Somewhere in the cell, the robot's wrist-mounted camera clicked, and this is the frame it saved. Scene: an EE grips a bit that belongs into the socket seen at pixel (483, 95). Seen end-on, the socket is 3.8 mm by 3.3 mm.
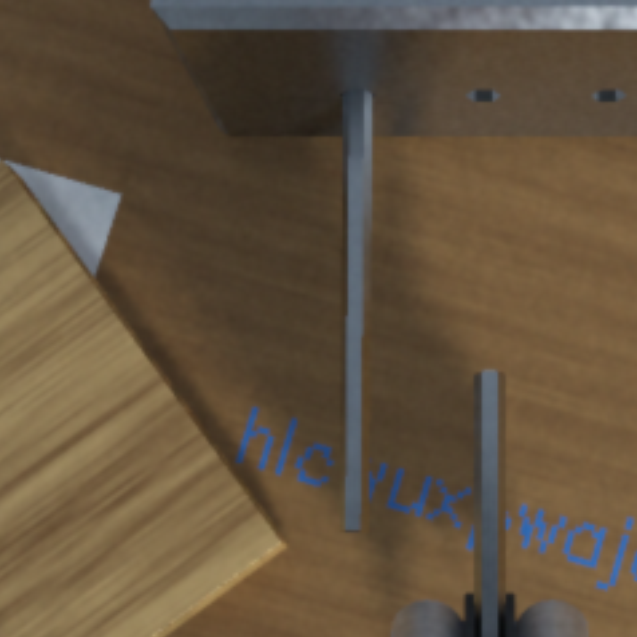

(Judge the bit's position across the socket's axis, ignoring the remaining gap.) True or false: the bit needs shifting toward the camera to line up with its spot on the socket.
False

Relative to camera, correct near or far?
Far

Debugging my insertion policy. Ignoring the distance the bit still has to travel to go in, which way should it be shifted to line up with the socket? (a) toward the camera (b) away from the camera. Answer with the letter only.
b

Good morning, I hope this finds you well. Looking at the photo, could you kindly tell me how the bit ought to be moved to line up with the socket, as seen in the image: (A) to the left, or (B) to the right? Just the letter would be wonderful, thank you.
A

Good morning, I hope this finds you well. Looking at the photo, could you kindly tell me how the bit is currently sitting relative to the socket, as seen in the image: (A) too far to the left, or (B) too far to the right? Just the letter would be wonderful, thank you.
B

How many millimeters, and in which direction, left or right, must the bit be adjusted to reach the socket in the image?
0.7 mm, left
